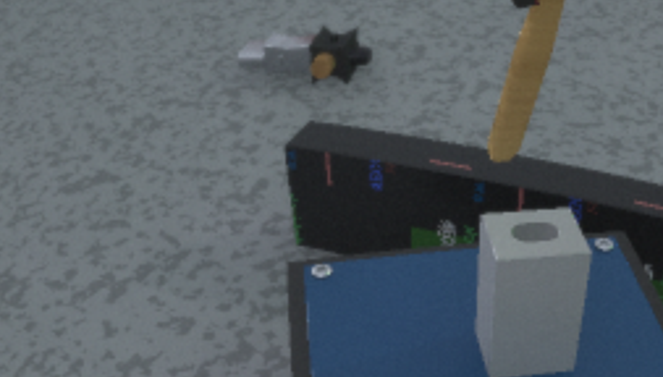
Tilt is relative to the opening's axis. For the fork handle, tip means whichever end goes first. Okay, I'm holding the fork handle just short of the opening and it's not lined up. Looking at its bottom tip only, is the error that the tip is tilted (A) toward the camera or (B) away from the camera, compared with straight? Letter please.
B
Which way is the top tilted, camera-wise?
Toward the camera.
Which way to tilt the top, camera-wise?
Away from the camera.
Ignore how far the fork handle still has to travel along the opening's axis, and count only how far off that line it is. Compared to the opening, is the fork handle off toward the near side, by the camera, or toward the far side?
Toward the far side, 14.3 mm.
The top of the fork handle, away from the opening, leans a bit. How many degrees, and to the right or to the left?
10° to the right
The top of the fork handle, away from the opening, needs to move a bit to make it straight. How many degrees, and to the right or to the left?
10° to the left
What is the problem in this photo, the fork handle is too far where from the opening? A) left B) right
A
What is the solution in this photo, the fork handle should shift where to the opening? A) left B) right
B
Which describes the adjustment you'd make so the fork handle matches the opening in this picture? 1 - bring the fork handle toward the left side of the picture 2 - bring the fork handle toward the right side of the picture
2
